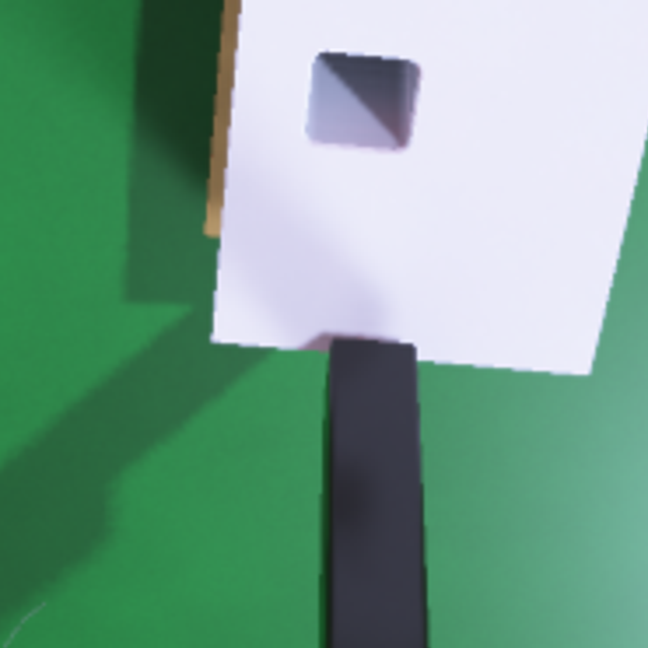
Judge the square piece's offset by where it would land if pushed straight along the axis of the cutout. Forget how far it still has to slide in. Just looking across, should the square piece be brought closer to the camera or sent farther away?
closer
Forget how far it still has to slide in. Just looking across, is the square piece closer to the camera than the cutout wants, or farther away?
farther away
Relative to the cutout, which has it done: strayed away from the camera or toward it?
away
